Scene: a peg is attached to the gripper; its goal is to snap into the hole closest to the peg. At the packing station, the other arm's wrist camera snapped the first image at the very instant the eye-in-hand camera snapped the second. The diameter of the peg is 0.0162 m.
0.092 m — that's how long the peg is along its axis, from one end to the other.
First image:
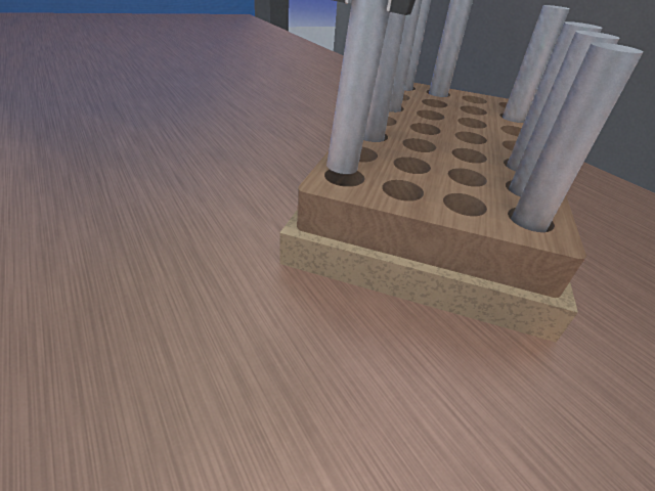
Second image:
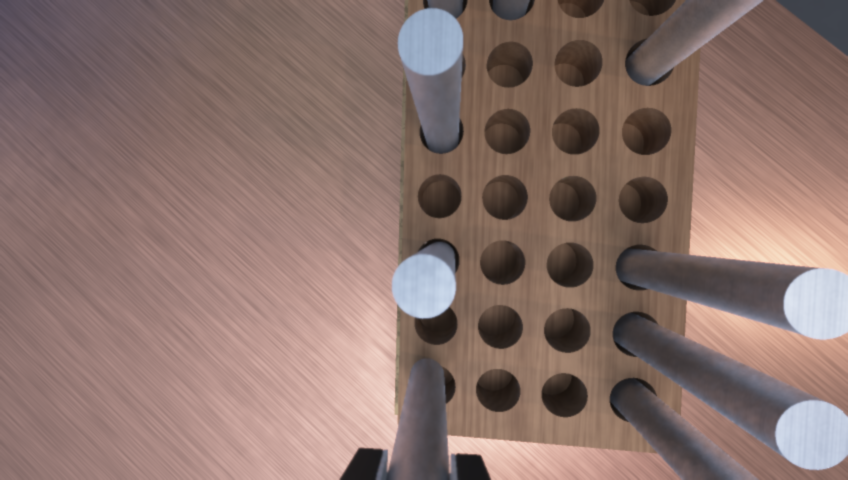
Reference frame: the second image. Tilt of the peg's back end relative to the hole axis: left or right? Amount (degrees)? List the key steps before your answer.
Leading end at (427, 375)
50 mm back along its center line: (422, 434)
If it were straight, that would be at (414, 445)
The difference has a component of 6.3 px right
At about 3.14 px/mm, that's 6.3 / 3.14 = 2.0 mm
Its back end leans asin(2.0 / 50) = 2° that way, so its leading end points left
=> 2° right
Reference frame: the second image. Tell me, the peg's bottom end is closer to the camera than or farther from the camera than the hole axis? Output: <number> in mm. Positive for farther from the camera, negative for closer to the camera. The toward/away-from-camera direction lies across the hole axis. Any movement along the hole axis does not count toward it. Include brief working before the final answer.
The second image: leading end at (427, 375), hole at (434, 385)
The first image: leading end at (342, 167), hole at (344, 176)
Let g be the gap along the axis, d the offset away from the second image's camera, and s the offset to the right in the second image
s ≈ -4.0 mm
In the second image it looks -3.9 mm out along the axis: 0.44 g + 0.9 d + 0.02 s = -3.9
In the first image it looks 4.7 mm out along the axis: 0.89 g - 0.43 d - 0.16 s = 4.7
Solving: g = 2.0 mm, d = -5.2 mm
=> -5.2
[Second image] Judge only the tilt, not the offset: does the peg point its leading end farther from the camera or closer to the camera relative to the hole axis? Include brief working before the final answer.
If it were straight, the peg would be seen about 25° from end-on
It's seen about 20° from end-on
Its back end leans 25 - 20 = 5° closer to the camera, so its leading end points farther from the camera
=> farther
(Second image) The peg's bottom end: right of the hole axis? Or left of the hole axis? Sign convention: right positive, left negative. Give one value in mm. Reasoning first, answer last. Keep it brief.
Leading end at (427, 375), hole at (434, 385)
Gap along the axis ≈ 2.0 mm
Pushed straight in, it lands at (427, 373)
Its miss has a component of 8.3 px left
Scale that way ≈ 2.09 px/mm
Offset = 8.3 / 2.09 = 4.0 mm
=> -4.0
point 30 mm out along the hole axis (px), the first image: (351, 118)
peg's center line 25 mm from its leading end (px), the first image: (350, 118)
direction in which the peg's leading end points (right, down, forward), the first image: [-0.15, 0.80, 0.58]
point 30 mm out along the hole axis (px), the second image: (429, 423)
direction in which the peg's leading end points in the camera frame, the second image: [0.04, 0.04, 1.00]
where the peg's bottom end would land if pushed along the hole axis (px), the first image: (341, 170)
